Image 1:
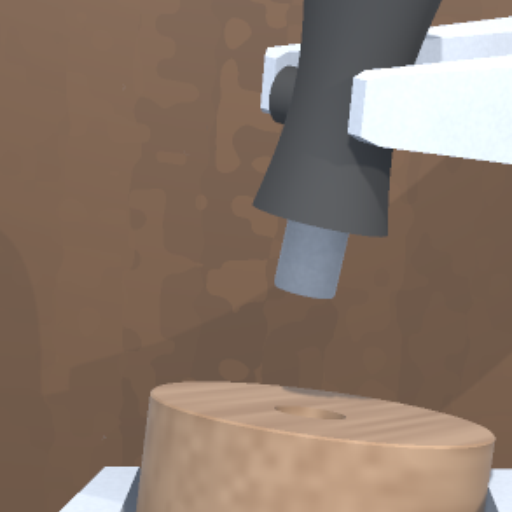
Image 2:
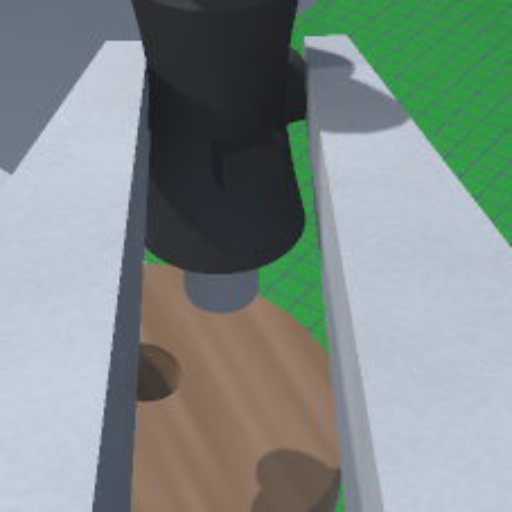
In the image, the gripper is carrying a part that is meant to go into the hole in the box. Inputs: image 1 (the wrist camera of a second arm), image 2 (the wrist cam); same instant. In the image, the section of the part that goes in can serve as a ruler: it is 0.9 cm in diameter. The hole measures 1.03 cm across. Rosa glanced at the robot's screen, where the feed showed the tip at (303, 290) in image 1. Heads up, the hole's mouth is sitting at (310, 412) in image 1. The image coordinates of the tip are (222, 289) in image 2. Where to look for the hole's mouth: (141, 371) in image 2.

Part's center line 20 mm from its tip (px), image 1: (334, 155)
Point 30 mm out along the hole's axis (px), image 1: (338, 199)
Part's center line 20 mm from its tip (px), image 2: (218, 152)
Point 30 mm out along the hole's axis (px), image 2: (169, 178)
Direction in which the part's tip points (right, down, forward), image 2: [0.01, 0.88, 0.47]
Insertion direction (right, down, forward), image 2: [-0.13, 0.88, 0.46]
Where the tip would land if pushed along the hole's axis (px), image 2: (204, 391)
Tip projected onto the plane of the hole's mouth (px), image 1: (289, 402)

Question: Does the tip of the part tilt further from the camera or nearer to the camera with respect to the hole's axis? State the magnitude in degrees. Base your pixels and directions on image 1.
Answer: 7° further

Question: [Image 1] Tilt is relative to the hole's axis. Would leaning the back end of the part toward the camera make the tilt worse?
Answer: Yes

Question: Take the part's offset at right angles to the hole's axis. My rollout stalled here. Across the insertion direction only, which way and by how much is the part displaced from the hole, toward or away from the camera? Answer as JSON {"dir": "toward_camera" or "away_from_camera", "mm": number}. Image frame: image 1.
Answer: {"dir": "away_from_camera", "mm": 8}

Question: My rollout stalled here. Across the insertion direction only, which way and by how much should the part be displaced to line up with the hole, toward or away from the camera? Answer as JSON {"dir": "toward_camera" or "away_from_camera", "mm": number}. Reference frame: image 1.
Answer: {"dir": "toward_camera", "mm": 8}

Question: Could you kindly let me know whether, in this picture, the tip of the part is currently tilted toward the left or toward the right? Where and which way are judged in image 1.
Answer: The tip is tilted toward the left.

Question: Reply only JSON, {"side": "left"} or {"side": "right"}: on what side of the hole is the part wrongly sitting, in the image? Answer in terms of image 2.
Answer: {"side": "right"}

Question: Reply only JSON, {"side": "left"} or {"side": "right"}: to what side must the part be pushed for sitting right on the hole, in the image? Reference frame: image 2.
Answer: {"side": "left"}

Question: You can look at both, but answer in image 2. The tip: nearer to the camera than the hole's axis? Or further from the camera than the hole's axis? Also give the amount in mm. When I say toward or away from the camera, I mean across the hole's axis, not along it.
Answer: 2 mm nearer

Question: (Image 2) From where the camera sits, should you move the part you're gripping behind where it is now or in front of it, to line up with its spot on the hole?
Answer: Behind
